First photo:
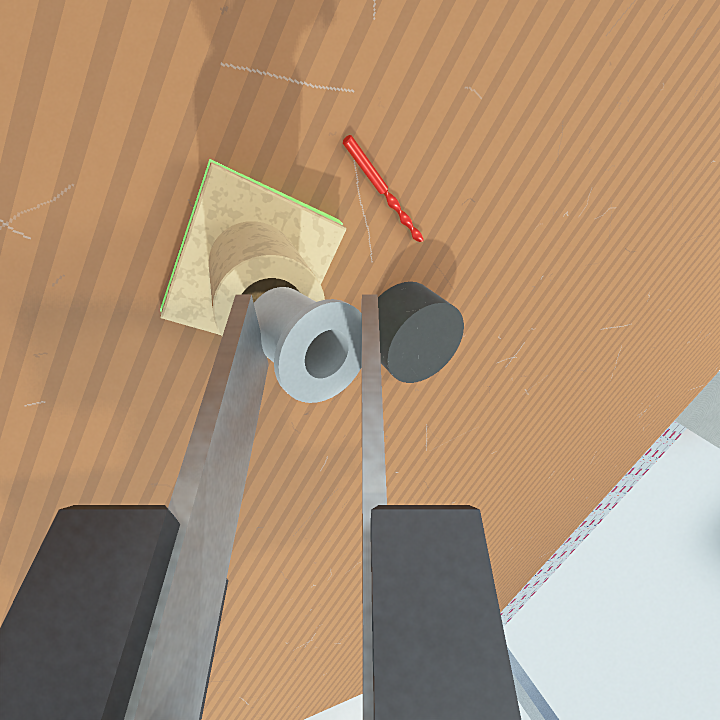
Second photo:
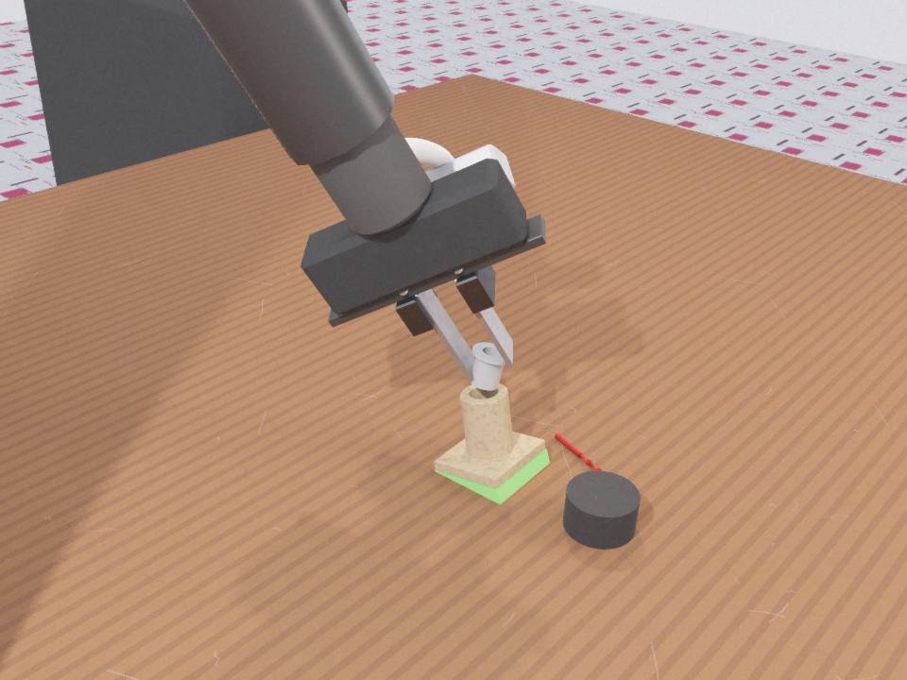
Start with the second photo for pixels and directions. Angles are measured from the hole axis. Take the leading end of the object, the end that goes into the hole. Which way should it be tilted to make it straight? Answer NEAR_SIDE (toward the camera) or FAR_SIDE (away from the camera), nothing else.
NEAR_SIDE

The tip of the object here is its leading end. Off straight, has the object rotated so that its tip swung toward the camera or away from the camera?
Away from the camera

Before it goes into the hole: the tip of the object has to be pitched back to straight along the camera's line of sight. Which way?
Toward the lens

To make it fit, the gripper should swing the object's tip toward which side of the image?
Right

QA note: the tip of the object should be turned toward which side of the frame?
Right

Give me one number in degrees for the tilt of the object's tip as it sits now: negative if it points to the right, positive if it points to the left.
+19°

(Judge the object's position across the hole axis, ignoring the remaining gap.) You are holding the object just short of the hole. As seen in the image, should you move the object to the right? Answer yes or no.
No

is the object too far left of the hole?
no
